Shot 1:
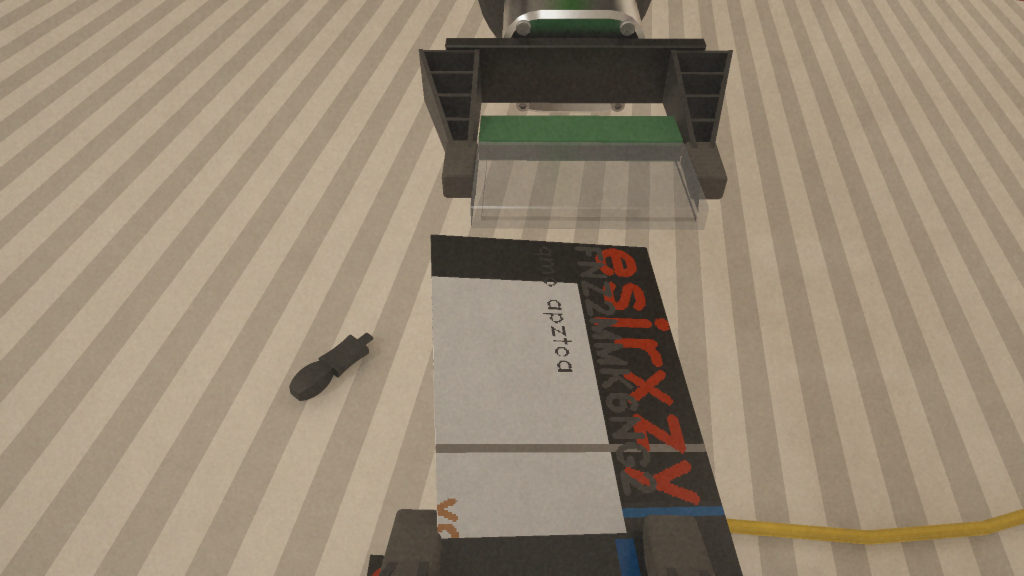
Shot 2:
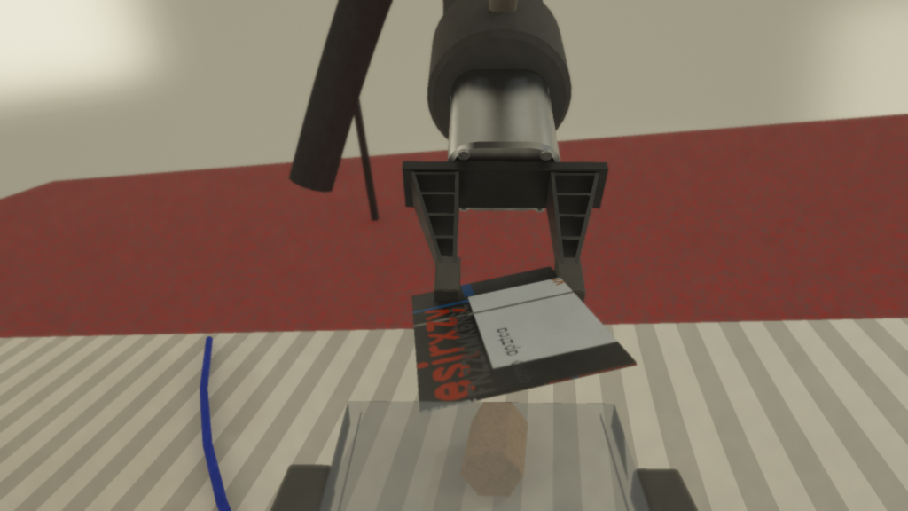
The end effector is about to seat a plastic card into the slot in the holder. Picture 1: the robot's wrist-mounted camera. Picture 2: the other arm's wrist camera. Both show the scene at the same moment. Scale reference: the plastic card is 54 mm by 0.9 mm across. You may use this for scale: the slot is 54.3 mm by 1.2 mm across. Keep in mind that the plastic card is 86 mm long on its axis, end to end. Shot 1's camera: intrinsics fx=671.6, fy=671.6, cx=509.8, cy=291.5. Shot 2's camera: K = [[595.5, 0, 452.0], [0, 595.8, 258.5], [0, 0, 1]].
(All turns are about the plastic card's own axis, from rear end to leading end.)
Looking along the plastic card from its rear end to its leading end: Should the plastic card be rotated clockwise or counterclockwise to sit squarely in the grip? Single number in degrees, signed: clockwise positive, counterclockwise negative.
-11.1
